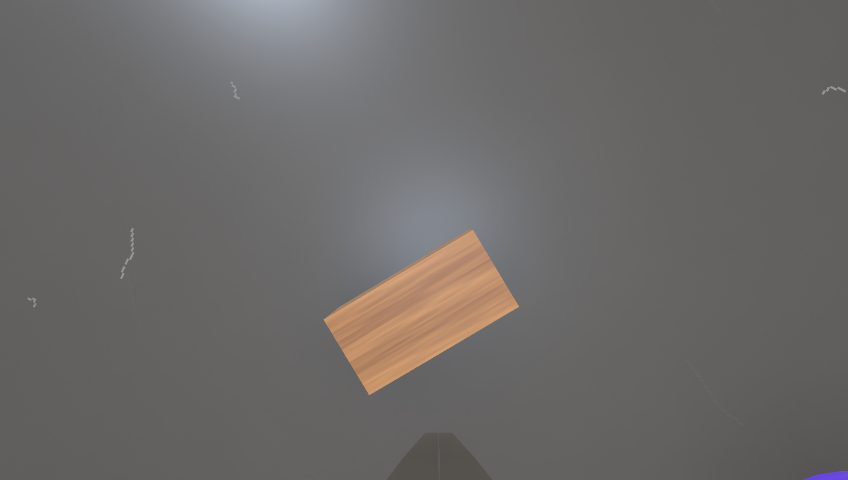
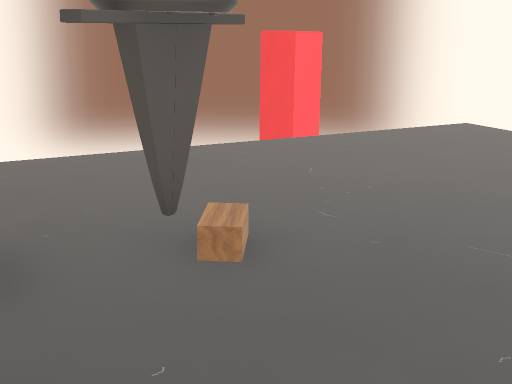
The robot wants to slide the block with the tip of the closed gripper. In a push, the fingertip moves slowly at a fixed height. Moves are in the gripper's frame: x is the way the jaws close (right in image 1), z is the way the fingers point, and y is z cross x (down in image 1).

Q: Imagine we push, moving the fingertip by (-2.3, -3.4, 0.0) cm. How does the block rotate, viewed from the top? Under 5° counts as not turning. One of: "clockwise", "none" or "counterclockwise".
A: clockwise
